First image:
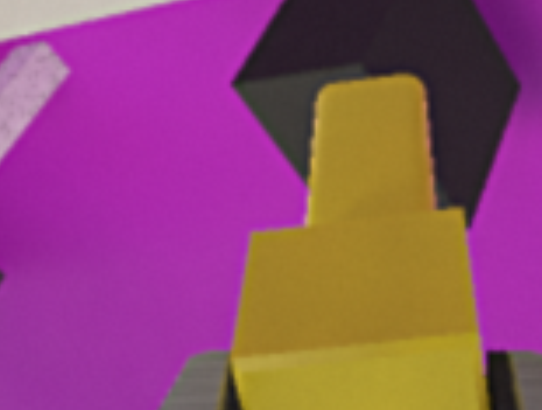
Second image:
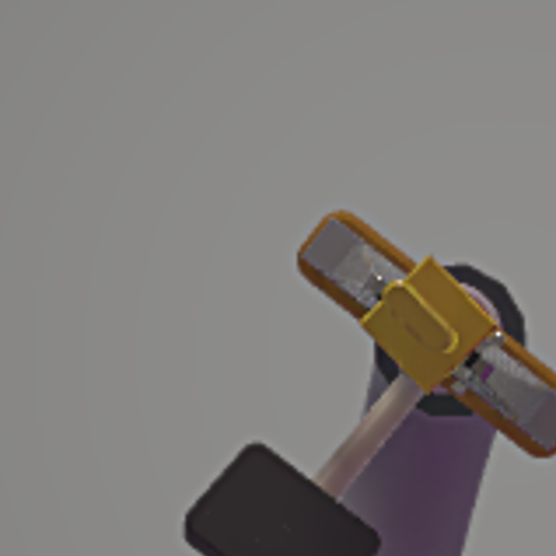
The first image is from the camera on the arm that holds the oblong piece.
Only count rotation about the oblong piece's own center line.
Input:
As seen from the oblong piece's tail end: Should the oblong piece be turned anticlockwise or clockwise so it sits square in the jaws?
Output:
Clockwise
